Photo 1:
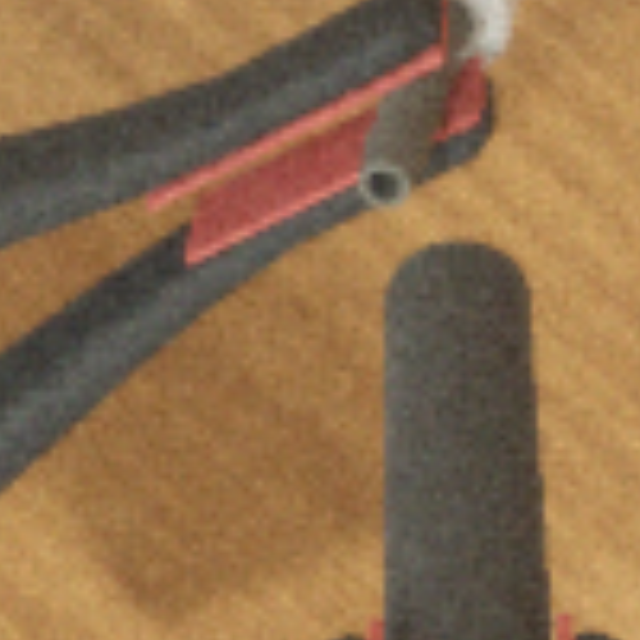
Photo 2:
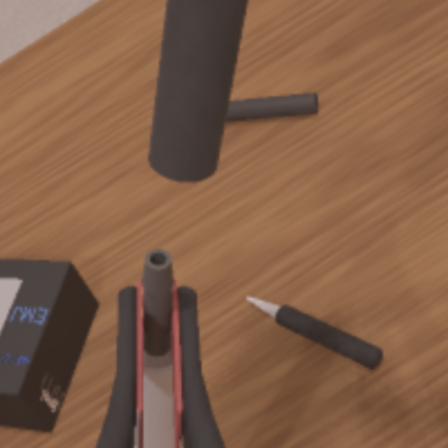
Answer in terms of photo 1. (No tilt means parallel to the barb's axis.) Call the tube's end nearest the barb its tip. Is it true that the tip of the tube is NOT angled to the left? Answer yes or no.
no
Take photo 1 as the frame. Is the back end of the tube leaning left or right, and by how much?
Right, 11°
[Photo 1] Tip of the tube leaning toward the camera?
No
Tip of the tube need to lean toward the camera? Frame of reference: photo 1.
Yes
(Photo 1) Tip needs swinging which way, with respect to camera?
Toward the camera.
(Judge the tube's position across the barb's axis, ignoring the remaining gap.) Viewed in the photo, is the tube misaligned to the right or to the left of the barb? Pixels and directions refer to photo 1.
Right
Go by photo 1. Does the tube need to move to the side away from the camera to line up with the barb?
Yes
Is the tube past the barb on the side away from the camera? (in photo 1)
No
